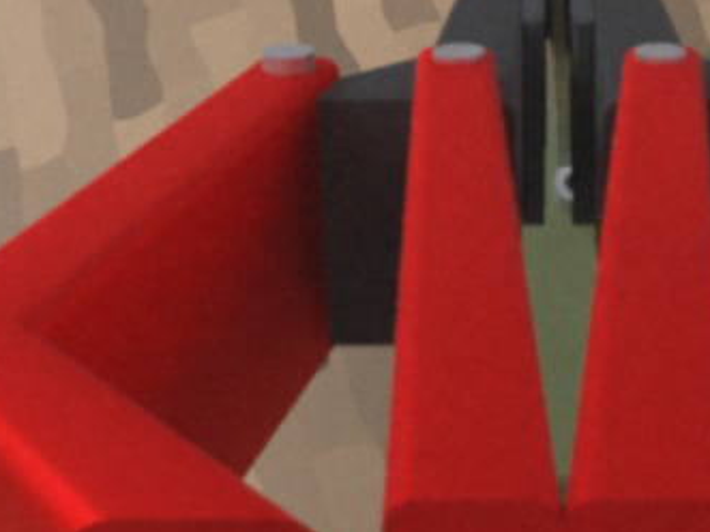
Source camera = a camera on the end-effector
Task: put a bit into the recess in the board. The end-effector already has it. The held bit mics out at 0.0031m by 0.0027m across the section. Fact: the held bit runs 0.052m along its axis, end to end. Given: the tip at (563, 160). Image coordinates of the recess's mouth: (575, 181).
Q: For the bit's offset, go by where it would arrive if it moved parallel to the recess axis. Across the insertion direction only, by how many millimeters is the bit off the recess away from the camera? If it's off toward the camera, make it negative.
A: +1.8 mm

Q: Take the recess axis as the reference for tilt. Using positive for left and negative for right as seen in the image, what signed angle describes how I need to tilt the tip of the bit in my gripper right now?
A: 2°

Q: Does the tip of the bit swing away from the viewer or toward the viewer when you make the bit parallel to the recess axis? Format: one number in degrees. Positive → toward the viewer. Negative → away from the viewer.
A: -5

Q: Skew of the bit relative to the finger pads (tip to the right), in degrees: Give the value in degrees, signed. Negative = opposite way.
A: 1
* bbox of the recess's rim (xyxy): [563, 172, 586, 191]
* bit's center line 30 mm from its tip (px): (559, 29)
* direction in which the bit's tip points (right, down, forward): [0.02, 0.63, 0.78]

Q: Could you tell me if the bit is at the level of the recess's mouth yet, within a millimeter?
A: no
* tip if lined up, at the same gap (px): (575, 171)
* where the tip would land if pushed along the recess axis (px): (563, 171)
